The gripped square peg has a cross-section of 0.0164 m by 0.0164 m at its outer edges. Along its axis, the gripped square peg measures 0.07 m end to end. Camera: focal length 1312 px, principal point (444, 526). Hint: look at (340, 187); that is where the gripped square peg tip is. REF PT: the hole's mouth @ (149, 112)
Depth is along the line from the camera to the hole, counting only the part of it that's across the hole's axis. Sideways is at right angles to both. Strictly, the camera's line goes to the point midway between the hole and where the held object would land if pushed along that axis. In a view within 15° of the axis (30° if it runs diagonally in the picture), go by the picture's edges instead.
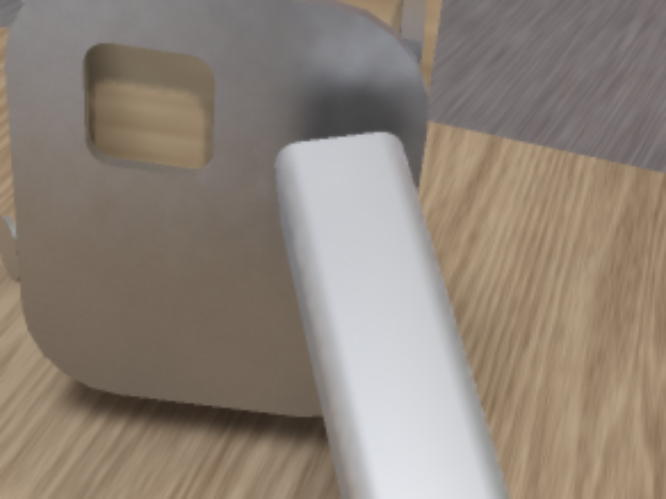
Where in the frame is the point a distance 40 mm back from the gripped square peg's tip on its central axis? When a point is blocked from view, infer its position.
(403, 427)
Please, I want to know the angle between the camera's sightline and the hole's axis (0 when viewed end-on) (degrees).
26 degrees
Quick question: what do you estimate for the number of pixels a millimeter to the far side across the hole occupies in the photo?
7.1
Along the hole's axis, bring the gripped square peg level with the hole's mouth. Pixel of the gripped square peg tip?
(344, 165)
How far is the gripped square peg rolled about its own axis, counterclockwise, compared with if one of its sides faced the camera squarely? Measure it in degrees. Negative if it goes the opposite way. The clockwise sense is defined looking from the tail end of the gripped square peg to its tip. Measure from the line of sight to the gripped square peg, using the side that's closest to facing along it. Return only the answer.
-9
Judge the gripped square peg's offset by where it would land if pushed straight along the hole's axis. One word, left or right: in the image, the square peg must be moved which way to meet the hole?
left
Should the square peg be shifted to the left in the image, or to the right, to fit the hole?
It should be shifted to the left.
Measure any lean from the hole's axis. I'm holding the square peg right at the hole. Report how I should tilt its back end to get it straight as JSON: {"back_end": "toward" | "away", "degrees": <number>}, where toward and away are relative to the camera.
{"back_end": "toward", "degrees": 11}
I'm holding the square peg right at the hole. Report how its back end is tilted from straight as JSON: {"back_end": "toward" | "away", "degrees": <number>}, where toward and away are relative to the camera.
{"back_end": "away", "degrees": 11}
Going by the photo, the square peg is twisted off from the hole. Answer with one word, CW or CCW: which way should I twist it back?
CW
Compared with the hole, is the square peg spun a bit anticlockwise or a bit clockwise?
anticlockwise
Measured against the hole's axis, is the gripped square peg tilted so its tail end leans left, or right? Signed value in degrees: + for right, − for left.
18
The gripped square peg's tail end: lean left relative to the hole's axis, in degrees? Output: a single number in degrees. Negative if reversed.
-18
